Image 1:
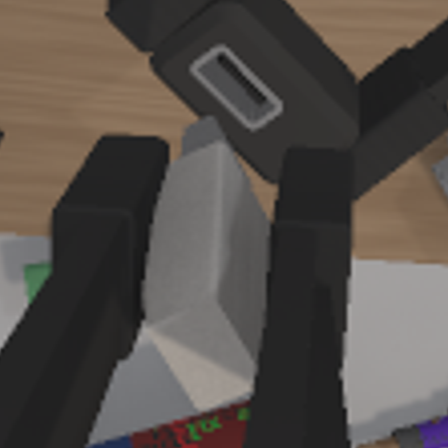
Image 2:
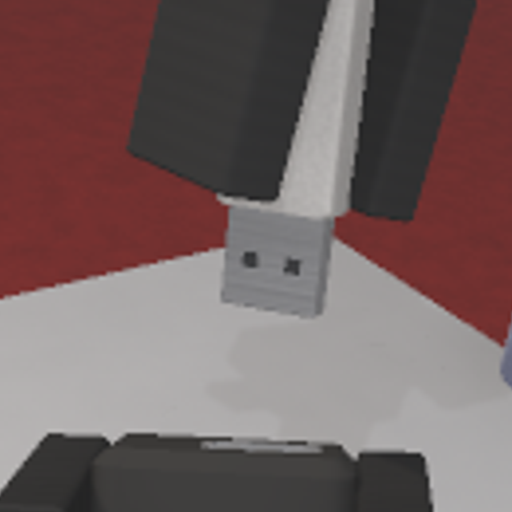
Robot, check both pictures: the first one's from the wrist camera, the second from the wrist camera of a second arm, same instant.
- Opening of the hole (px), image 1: (237, 88)
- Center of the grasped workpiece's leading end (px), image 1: (218, 155)
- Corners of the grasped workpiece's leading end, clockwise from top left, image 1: (182, 127), (212, 113), (252, 183), (223, 196)
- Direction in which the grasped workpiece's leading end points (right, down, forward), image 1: [-0.06, -0.43, 0.90]
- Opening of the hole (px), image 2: (261, 446)
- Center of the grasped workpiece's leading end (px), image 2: (272, 307)
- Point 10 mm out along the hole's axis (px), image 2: (265, 365)
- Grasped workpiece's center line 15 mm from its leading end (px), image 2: (285, 183)
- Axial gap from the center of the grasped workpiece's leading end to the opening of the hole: 17.0 mm
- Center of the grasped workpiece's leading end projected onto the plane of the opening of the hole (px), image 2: (266, 445)
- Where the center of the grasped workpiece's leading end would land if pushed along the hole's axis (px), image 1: (228, 91)
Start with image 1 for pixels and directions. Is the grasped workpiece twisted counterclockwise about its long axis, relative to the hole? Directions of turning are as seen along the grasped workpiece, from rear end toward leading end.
No
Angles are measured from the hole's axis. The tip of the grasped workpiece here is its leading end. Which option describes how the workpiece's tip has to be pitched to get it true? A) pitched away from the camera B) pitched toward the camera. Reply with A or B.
B
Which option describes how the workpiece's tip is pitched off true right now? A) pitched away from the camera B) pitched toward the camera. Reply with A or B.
A
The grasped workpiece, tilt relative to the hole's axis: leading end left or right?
Left
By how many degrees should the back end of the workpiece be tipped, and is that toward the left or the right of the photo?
3°, toward the left.
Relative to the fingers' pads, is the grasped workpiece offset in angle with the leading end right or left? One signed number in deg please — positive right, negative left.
-5
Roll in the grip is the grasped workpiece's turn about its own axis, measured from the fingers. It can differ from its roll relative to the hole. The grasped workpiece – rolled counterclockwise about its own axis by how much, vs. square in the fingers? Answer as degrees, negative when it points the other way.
+29
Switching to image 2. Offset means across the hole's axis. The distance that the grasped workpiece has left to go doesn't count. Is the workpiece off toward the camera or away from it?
away
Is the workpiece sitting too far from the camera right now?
Yes
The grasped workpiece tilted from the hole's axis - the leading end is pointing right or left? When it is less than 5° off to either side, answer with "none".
none
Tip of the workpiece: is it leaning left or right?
Left.
